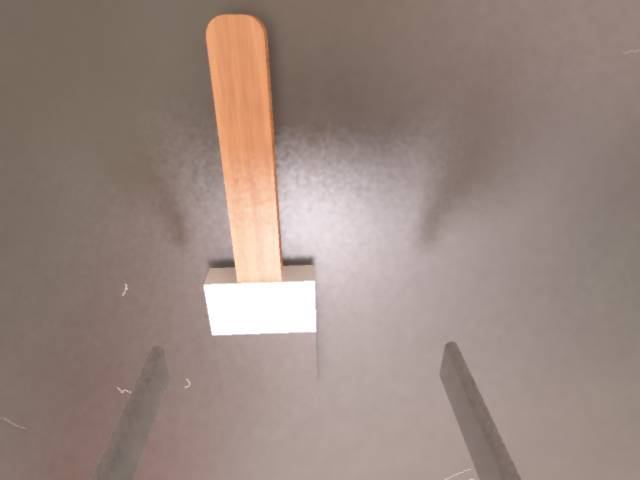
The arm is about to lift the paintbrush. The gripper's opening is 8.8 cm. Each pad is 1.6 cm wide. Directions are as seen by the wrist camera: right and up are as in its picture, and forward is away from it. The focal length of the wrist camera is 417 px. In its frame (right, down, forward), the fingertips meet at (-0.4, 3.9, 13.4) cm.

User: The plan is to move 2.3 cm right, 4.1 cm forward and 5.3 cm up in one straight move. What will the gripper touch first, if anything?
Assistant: The paintbrush

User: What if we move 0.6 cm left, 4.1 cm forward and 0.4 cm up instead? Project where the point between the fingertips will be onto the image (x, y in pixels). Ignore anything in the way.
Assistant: (294, 322)

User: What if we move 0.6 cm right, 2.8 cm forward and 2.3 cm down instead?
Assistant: (325, 400)

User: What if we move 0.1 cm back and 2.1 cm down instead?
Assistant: (306, 426)

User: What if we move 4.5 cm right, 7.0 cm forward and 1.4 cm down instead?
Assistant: (402, 348)

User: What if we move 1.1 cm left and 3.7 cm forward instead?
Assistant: (281, 334)

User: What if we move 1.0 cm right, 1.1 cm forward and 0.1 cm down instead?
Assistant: (336, 355)

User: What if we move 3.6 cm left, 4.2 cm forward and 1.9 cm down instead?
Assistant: (224, 377)

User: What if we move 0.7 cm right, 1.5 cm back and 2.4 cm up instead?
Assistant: (330, 292)
